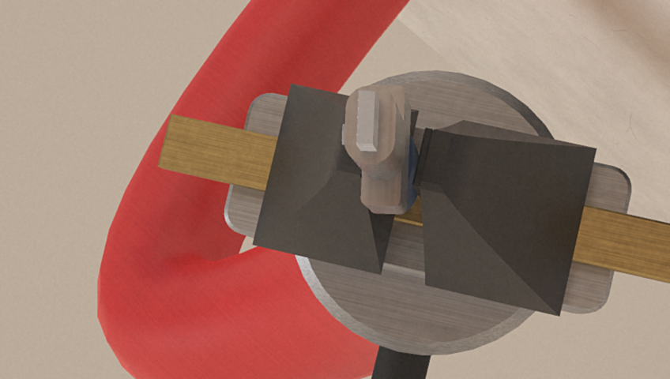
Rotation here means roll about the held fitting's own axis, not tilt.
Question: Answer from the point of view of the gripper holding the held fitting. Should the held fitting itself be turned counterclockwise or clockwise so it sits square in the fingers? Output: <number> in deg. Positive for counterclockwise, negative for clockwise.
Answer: 10.6
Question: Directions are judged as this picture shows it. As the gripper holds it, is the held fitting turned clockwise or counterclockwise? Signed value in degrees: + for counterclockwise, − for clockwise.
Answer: 10.6
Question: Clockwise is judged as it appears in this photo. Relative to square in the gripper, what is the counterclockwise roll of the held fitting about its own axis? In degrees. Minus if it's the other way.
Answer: 10.6
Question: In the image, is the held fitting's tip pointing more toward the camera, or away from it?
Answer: toward
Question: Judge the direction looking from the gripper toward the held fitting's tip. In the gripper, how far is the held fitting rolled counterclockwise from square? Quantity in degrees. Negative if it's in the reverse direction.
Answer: -10.6
